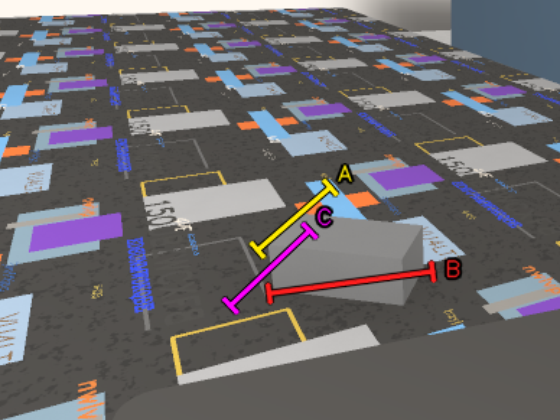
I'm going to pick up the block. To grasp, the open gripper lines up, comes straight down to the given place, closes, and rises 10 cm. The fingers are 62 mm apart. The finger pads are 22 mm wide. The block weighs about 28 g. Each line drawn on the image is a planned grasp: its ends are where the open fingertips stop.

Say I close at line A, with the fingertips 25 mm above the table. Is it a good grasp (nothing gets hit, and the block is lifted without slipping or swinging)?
No.
